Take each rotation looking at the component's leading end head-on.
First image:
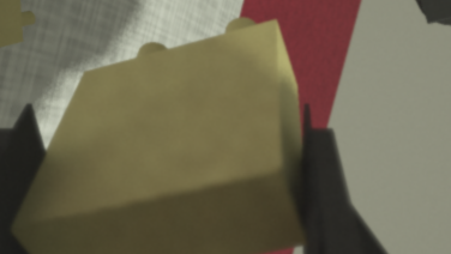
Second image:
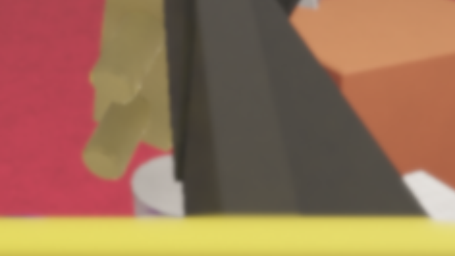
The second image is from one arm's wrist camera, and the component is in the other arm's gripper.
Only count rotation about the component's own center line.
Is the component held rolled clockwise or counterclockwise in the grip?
Clockwise

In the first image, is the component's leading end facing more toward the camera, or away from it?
Away
